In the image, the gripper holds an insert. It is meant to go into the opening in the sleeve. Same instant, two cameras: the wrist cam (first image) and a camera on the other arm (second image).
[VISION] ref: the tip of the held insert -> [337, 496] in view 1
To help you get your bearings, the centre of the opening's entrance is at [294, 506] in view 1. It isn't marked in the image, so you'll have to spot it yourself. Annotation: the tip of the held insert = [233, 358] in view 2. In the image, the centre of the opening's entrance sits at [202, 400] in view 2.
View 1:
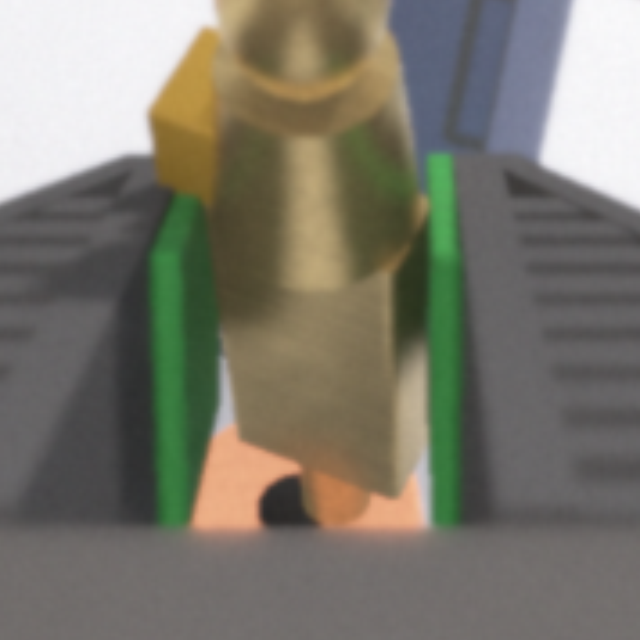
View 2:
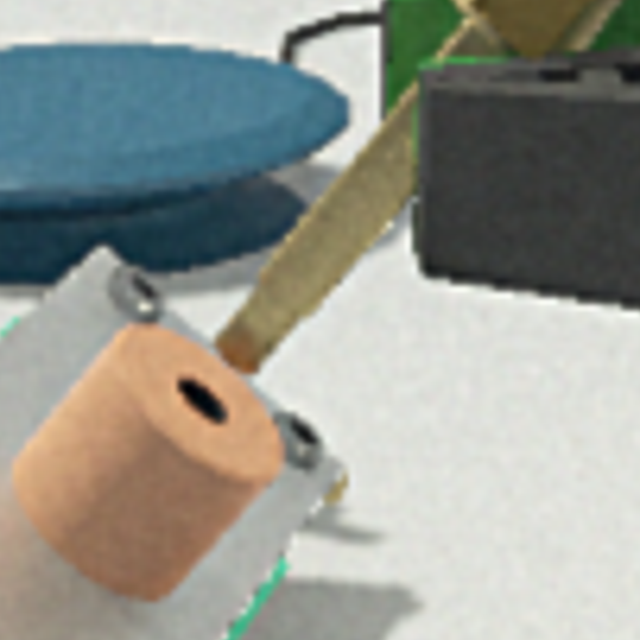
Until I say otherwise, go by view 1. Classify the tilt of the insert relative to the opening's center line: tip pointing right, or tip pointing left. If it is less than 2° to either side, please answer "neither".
Left
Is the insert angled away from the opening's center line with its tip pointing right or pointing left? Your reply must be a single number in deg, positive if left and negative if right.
+4.6
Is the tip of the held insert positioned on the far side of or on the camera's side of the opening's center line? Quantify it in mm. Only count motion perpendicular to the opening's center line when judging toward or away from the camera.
1.8 mm to the camera's side
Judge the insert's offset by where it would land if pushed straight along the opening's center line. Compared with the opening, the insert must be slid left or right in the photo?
Left
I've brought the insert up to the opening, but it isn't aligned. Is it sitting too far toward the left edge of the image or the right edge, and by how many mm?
The right edge, 2.9 mm
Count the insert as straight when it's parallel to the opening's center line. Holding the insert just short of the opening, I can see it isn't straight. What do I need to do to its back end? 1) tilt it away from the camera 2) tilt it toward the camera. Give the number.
1
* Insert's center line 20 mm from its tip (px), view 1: [325, 331]
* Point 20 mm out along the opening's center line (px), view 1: [246, 340]
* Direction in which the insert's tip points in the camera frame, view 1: [0.01, 0.59, 0.81]
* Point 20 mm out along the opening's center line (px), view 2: [362, 214]
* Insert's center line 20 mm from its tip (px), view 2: [395, 164]
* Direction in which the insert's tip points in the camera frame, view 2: [-0.62, 0.63, 0.47]
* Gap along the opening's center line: 2.9 mm
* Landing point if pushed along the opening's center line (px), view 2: [211, 383]
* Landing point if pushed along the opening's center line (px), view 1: [342, 518]
